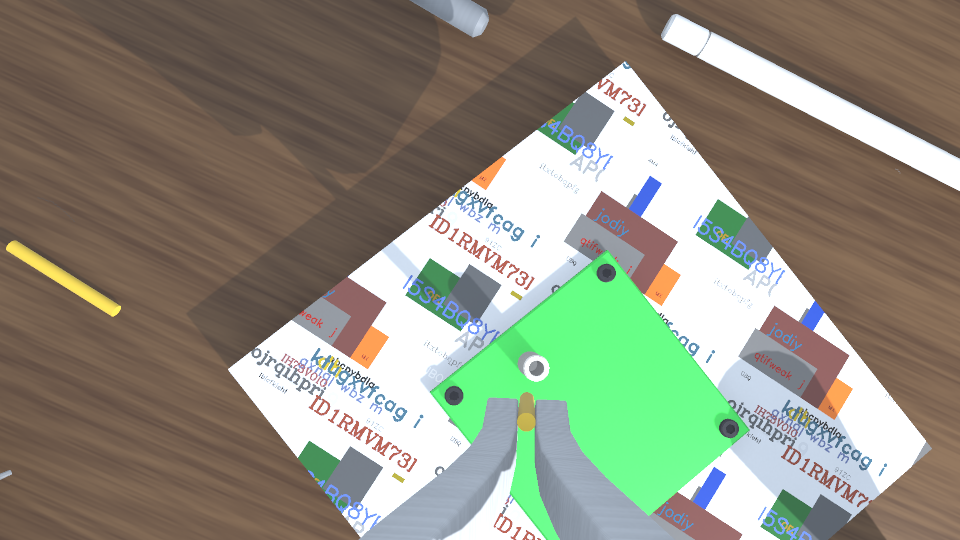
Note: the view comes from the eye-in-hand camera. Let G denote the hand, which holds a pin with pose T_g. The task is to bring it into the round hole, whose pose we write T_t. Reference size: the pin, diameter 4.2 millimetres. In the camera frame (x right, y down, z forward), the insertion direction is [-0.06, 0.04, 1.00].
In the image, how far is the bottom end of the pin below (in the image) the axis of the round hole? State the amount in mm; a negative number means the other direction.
8.7
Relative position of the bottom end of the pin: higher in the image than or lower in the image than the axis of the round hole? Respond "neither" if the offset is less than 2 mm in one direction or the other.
Lower
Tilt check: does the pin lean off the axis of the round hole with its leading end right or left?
Right
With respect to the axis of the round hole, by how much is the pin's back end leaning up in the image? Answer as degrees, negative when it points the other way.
1
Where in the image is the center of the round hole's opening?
(536, 368)
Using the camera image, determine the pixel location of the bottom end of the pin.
(526, 399)
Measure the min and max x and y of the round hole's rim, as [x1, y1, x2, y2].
[528, 360, 543, 375]
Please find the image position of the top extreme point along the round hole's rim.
(536, 360)
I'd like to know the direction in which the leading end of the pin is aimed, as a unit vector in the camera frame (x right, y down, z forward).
[0.08, 0.07, 0.99]
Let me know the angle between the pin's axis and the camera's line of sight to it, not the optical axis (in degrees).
7°
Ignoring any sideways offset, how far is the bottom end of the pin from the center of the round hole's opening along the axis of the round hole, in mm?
Unclear from nearly end-on: roughly 0 to 12 mm. A side view would help.
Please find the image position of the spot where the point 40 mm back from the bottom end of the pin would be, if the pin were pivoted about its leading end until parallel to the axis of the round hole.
(549, 426)
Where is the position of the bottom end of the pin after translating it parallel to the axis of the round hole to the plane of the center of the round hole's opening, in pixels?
(525, 397)
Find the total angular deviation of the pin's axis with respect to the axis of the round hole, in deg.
8°
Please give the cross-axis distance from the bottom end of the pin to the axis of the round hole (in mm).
9.3 mm
